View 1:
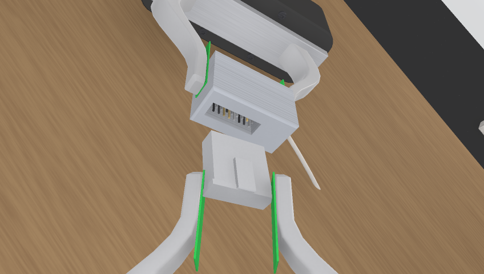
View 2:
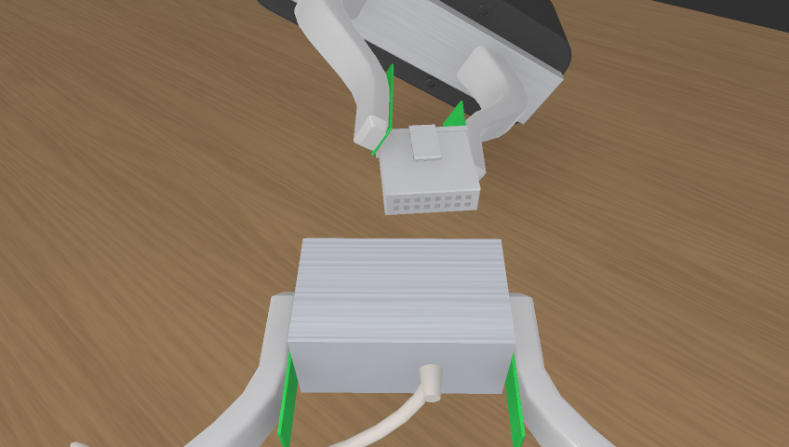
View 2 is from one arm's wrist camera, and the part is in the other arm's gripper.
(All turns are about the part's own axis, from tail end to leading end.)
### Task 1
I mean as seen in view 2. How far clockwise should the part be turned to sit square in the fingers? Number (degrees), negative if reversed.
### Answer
+30
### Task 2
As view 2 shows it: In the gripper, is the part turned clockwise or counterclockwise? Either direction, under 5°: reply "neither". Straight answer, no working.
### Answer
Counterclockwise
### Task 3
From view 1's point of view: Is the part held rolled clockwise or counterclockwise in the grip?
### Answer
Clockwise
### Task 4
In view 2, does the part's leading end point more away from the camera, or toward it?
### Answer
Toward
